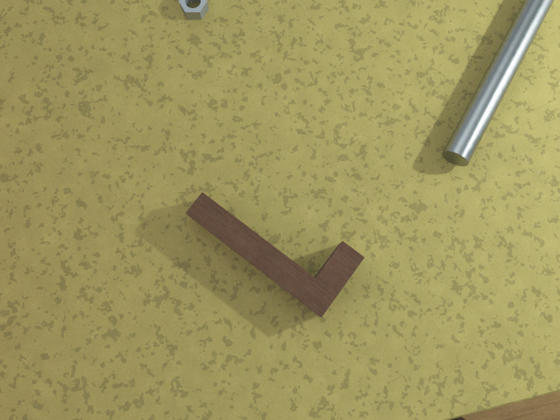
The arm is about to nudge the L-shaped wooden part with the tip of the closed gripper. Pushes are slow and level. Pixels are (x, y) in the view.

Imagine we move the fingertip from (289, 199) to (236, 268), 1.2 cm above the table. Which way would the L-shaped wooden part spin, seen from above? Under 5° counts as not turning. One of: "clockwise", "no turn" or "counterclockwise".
counterclockwise
